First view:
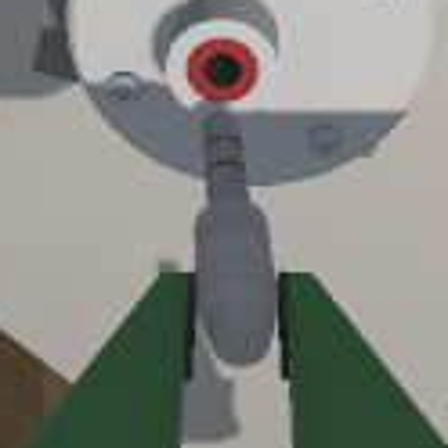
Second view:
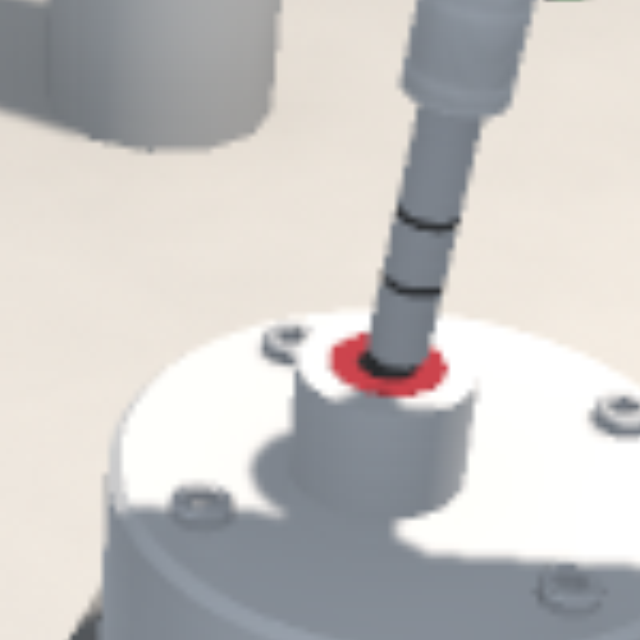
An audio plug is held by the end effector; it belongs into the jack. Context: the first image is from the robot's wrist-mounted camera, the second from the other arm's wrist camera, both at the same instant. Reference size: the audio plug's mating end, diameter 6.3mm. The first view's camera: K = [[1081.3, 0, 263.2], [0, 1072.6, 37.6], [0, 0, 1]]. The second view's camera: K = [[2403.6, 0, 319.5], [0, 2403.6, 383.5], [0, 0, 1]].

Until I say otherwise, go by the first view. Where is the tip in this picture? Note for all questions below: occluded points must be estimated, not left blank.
[220, 124]
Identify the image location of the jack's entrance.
[222, 70]
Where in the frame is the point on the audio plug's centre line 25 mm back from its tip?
[229, 208]
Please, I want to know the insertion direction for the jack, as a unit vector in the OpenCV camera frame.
[0.00, -0.43, 0.90]
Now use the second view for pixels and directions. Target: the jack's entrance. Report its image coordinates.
[387, 364]
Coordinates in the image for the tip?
[395, 356]
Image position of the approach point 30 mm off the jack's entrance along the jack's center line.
[418, 105]
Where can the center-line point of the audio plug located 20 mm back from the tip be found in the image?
[434, 184]
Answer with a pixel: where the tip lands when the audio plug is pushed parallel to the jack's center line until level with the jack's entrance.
[390, 402]
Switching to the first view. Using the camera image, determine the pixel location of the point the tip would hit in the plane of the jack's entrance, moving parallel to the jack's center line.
[222, 108]
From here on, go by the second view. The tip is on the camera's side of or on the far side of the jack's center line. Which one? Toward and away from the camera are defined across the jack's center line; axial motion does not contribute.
camera's side
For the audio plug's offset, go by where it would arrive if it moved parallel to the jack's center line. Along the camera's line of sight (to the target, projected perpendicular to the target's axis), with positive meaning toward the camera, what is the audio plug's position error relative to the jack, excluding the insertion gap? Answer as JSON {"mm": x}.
{"mm": 7.3}
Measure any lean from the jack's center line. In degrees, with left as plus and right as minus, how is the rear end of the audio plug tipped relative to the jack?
-5°
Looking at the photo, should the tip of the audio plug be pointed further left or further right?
It should be pointed further right.
